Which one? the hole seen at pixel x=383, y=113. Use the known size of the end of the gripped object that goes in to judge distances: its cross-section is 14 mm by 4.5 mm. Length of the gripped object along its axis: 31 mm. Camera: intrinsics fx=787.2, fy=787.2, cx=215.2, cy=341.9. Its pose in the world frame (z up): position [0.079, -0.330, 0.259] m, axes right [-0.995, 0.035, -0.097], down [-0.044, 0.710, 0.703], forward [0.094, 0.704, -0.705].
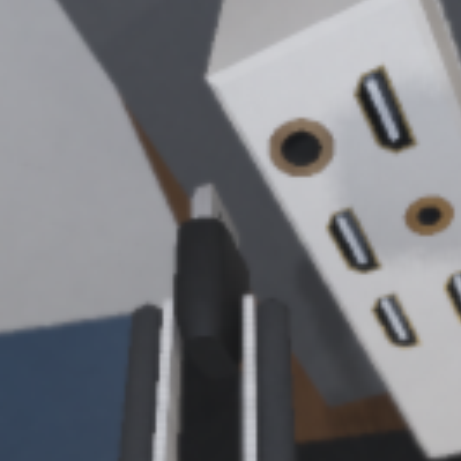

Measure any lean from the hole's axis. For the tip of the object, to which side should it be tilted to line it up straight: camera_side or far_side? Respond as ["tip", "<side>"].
["tip", "far_side"]
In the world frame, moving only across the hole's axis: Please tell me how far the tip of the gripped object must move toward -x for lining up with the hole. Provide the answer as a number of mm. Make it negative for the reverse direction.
28
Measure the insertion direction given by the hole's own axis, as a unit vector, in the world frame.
[0.00, 0.00, -1.00]
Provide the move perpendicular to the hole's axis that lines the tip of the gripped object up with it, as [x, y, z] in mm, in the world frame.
[-27.9, -19.2, 0.0]
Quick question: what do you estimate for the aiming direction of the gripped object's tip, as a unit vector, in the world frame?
[0.07, -0.18, -0.98]
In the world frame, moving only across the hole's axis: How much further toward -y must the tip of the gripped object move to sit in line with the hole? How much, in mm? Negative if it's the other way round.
19
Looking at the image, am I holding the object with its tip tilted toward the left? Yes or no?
Yes
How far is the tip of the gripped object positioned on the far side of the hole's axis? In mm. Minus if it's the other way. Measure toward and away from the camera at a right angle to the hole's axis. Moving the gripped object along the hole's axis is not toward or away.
19
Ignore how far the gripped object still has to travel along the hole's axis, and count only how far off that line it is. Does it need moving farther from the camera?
No.
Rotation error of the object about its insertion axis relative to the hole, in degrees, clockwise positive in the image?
+9
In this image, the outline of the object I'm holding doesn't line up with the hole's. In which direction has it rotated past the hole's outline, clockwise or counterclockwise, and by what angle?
Clockwise, 9°.
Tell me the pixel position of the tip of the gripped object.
(214, 212)
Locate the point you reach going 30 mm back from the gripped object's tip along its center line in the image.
(211, 350)
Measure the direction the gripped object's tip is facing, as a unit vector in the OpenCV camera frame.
[0.01, -0.82, 0.57]
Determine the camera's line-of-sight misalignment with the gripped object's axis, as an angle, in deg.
46°
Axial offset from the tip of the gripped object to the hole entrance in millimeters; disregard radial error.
2 mm
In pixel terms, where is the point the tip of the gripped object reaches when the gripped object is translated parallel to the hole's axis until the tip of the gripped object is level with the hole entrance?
(215, 207)
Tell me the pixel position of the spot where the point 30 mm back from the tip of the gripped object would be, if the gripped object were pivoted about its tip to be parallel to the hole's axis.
(195, 327)
